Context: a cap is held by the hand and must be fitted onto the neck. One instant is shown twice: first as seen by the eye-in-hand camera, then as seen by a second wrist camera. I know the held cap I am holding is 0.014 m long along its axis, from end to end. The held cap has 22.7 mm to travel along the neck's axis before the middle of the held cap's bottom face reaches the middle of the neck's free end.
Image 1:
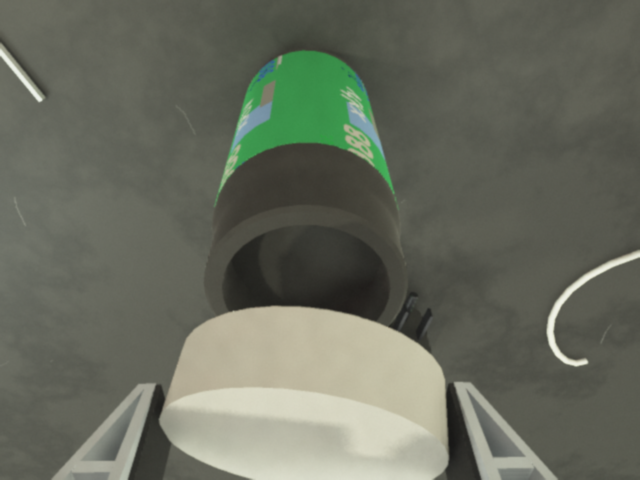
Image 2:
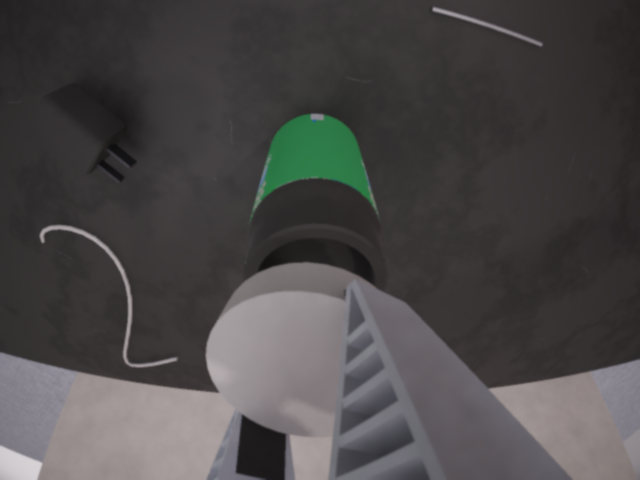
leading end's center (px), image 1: (311, 377)
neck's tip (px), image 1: (306, 293)
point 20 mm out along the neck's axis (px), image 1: (306, 362)
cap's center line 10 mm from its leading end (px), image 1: (304, 429)
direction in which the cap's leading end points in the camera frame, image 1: [0.12, -0.75, 0.65]
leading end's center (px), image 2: (310, 343)
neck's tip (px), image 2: (315, 286)
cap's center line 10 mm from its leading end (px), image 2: (305, 367)
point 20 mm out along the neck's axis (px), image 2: (316, 335)
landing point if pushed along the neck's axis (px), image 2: (310, 287)
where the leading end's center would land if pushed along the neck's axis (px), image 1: (310, 297)

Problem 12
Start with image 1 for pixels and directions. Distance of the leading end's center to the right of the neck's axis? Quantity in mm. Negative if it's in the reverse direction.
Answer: 1.0

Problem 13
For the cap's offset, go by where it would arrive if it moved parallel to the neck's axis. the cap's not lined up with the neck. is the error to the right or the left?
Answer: to the right

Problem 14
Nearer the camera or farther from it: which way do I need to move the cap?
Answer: Nearer the camera.

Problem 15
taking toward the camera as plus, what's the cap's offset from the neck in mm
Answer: -1.2 mm

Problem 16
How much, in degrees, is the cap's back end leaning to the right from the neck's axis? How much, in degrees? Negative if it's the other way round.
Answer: -8

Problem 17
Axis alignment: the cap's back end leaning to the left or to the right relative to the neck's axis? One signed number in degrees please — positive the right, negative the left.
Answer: -8

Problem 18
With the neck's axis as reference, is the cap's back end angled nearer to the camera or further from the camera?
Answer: further

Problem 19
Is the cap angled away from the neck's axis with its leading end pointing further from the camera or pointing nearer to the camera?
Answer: nearer
